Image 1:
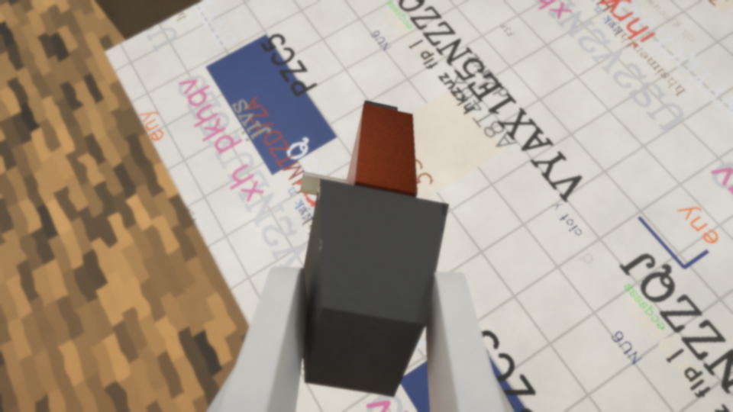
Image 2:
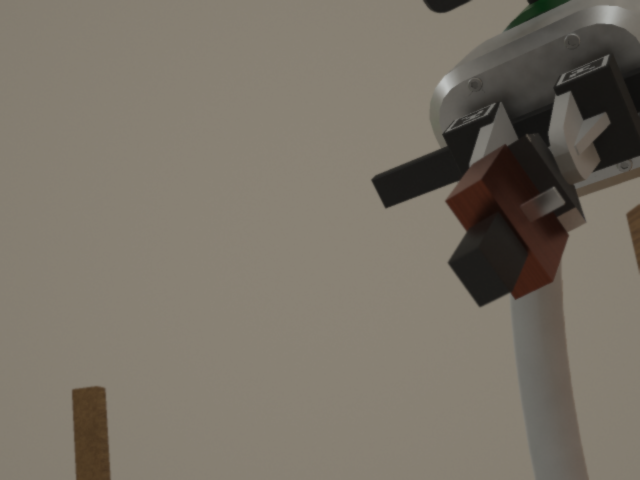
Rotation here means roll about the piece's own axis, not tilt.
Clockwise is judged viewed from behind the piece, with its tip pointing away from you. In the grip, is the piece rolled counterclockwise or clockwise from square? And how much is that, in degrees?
clockwise, 11°
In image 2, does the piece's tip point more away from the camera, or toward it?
toward
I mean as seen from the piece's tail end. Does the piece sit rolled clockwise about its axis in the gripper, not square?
yes
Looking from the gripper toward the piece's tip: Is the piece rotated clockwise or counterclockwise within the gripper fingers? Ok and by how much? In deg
clockwise, 11°
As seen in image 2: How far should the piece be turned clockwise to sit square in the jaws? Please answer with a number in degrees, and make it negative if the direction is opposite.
11
